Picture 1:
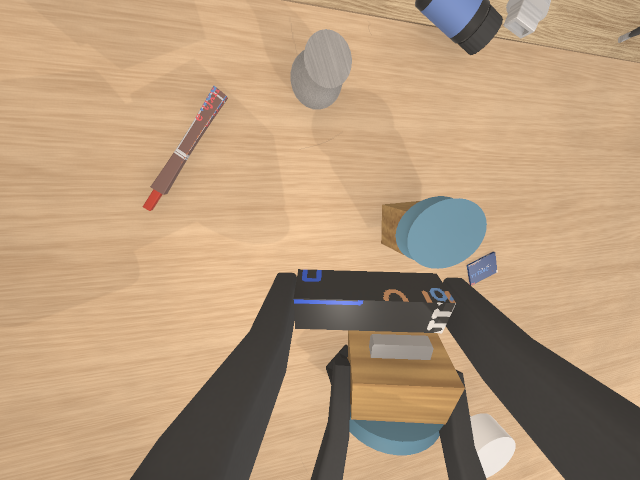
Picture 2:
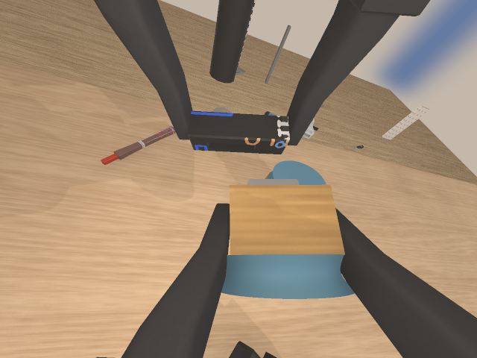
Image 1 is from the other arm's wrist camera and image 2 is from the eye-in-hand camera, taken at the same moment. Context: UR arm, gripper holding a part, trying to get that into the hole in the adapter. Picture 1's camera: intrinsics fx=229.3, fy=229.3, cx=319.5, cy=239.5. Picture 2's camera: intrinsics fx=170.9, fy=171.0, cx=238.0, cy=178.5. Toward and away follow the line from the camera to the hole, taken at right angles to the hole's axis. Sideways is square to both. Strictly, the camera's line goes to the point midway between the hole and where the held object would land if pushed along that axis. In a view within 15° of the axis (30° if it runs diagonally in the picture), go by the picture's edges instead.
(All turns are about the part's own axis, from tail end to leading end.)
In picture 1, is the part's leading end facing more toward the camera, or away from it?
Toward
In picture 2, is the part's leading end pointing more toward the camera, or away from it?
Away
